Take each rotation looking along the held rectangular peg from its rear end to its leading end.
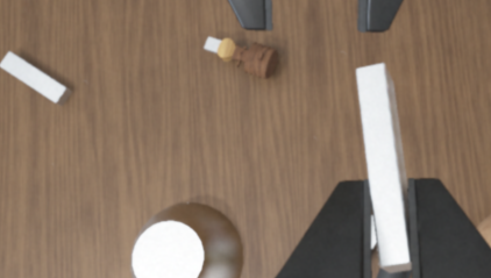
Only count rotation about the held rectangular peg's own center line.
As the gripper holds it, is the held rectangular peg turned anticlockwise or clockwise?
Anticlockwise

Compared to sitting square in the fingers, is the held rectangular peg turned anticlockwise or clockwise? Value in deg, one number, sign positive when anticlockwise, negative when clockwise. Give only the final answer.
+10.8
